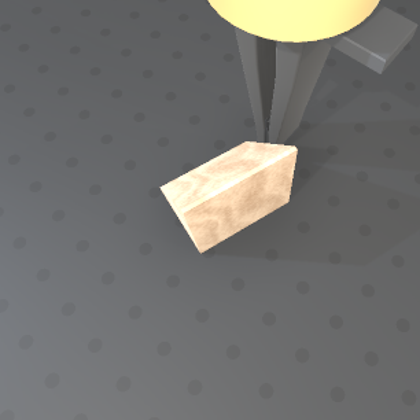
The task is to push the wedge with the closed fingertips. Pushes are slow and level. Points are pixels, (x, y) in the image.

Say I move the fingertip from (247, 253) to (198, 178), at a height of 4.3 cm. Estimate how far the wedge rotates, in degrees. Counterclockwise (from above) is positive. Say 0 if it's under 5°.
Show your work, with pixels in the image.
In the image, it goes mostly up.
The center of mass is at (228, 189). Projected to the push's height, it's at (224, 161).
The push's line passes left of the center of mass.
Pushing up, left of the center of mass, turns it clockwise.
Answer: -27
